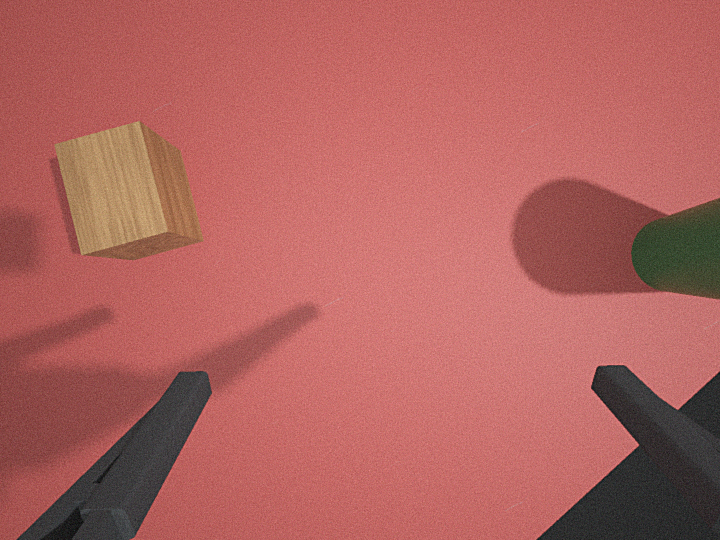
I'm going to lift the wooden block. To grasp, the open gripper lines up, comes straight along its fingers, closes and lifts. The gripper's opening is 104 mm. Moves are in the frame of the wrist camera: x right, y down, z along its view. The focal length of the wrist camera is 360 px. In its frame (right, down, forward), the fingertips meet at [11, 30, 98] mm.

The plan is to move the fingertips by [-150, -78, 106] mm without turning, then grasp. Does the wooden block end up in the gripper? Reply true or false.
true

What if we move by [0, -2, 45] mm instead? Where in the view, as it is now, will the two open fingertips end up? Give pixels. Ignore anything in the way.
[257, 342] and [519, 338]

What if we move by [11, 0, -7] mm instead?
[241, 390] and [652, 385]

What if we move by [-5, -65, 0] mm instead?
[191, 144] and [573, 137]
